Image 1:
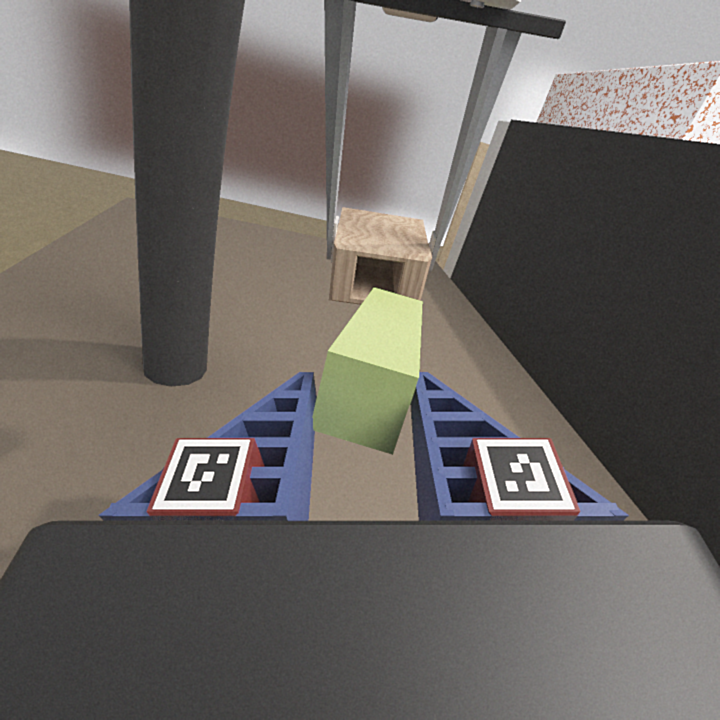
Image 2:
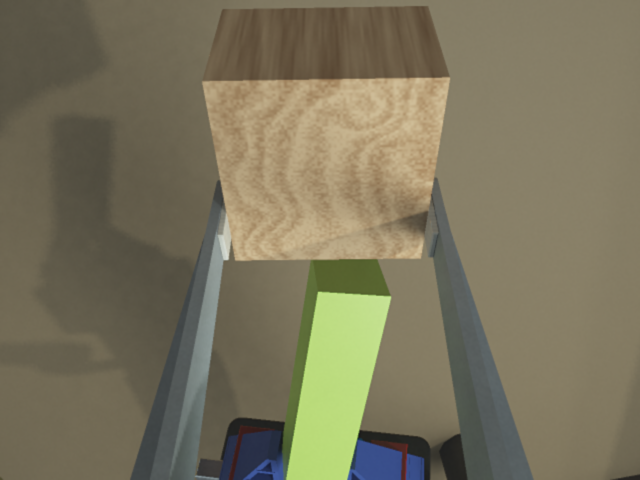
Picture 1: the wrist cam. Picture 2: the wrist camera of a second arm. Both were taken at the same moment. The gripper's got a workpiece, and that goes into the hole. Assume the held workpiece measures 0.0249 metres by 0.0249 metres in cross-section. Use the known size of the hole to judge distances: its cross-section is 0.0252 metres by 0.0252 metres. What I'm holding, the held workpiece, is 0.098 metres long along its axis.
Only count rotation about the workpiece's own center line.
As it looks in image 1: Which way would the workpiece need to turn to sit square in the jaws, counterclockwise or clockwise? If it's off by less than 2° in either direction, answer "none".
counterclockwise
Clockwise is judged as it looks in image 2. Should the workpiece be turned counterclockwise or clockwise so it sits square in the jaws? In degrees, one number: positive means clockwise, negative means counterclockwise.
14
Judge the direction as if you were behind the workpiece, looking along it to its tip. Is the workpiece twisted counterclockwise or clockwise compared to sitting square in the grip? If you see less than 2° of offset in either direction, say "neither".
clockwise
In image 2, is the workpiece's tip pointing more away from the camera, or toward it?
toward
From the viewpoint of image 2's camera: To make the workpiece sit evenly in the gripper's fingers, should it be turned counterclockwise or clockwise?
clockwise
